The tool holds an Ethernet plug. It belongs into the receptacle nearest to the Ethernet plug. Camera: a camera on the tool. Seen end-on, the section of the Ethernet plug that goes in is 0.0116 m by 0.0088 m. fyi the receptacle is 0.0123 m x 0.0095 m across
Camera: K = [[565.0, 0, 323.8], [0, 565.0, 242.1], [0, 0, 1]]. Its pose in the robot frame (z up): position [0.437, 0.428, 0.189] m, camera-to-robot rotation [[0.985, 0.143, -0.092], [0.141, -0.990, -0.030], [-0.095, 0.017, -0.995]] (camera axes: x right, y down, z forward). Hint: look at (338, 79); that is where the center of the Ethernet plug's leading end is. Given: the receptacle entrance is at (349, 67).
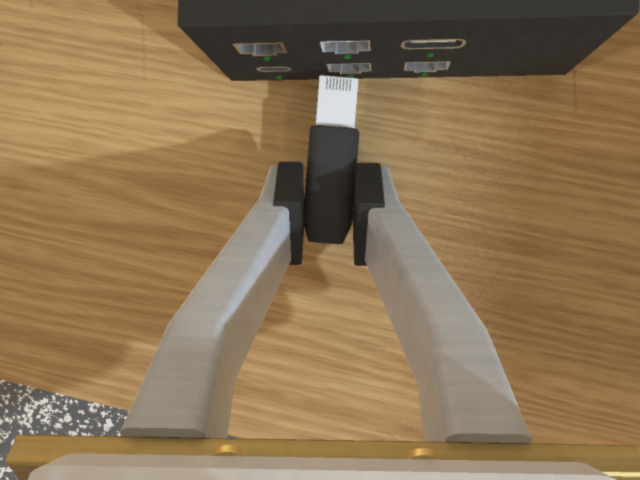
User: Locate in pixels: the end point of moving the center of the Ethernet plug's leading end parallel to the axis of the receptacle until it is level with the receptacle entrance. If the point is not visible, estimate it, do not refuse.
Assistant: (339, 67)

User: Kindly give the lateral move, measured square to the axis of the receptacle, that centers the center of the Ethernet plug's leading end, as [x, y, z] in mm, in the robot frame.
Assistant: [3.1, 0.4, -0.2]

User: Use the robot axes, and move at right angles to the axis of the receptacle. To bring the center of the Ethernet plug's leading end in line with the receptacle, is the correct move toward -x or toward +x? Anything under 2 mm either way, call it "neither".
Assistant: +x

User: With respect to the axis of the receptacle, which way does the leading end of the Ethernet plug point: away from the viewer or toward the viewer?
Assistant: toward

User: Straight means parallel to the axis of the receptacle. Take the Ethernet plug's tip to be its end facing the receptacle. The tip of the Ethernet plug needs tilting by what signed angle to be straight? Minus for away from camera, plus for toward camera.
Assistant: -2.7°

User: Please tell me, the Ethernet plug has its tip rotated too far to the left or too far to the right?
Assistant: Too far to the right.

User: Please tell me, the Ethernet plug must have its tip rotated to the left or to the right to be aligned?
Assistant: To the left.

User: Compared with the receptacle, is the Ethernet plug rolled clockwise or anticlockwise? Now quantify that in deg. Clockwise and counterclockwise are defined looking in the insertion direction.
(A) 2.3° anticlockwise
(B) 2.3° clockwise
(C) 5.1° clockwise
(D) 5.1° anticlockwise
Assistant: C

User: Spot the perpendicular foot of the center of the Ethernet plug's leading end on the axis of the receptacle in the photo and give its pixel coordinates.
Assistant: (349, 79)

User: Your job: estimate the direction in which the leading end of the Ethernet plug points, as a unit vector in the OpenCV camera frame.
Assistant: [0.08, -0.99, -0.07]

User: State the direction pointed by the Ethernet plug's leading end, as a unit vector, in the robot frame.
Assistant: [-0.06, 1.00, 0.04]
